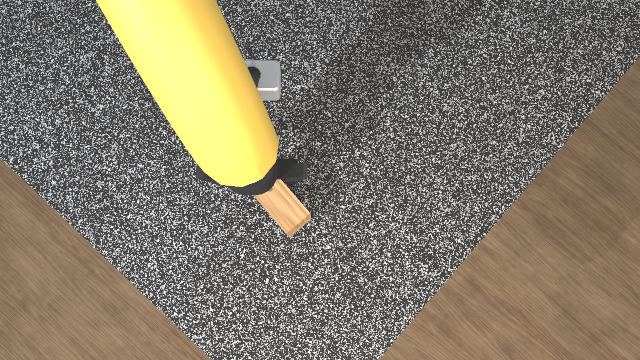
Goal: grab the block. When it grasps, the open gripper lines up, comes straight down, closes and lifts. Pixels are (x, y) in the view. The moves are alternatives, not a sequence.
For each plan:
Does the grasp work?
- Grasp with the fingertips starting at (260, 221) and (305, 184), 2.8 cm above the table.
Yes
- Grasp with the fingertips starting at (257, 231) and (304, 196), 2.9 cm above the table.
Yes
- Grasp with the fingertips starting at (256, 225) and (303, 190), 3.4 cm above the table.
Yes
